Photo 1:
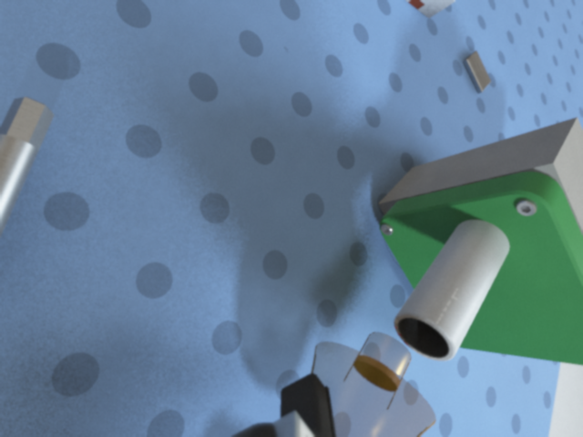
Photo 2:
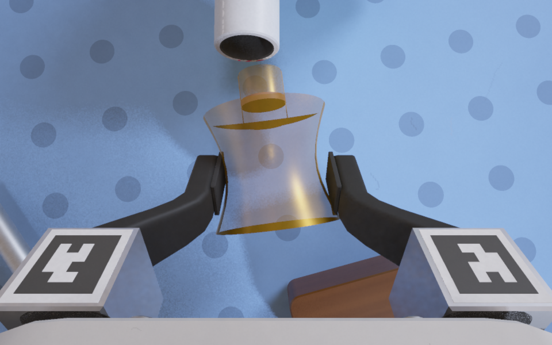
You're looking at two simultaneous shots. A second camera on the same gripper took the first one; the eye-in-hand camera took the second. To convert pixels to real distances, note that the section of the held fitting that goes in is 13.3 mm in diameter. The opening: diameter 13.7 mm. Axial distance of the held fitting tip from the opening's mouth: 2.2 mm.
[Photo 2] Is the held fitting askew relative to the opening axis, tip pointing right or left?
left
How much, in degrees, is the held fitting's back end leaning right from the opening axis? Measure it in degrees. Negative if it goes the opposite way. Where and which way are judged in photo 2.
7
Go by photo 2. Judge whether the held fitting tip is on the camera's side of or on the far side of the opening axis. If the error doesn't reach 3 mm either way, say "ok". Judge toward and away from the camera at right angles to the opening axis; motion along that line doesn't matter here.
far side
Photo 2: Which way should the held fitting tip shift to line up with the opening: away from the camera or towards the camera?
towards
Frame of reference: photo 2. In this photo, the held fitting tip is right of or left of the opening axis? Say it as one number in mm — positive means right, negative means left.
4
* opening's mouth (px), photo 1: (422,338)
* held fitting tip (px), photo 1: (390,346)
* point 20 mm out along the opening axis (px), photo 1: (385,399)
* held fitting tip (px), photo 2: (259,73)
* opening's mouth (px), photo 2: (247,48)
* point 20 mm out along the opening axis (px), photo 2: (246,122)
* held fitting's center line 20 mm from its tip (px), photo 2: (267,138)
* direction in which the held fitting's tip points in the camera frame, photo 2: [-0.12, -0.99, 0.09]
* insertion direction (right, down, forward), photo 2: [0.00, -1.00, 0.10]
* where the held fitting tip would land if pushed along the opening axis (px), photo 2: (259,66)
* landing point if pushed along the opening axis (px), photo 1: (393,340)
